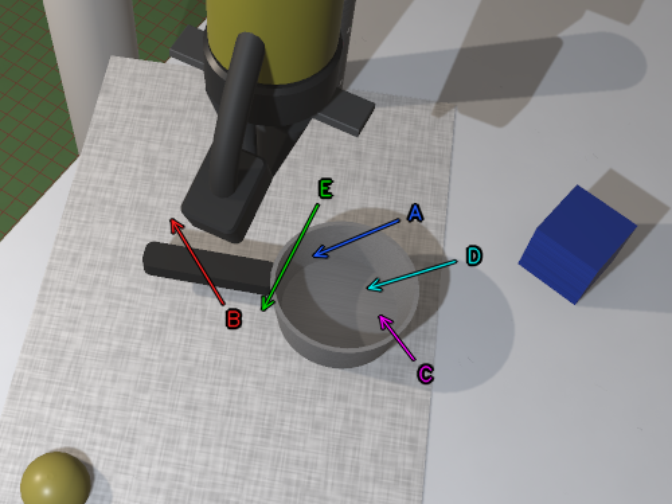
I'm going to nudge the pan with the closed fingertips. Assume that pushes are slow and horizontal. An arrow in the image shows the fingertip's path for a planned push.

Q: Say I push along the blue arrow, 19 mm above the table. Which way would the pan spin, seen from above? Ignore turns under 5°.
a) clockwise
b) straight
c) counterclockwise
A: c
